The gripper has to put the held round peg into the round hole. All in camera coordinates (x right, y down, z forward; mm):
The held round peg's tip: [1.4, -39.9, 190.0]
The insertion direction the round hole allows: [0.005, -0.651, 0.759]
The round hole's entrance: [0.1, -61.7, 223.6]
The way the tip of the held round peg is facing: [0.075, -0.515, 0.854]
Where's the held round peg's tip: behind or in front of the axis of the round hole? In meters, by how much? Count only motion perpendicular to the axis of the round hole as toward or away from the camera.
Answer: in front, 0.0053 m
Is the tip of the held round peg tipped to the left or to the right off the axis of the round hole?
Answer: right
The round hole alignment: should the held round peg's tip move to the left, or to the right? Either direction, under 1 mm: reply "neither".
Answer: left
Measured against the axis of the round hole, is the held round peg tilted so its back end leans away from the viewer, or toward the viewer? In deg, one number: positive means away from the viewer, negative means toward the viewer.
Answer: -9
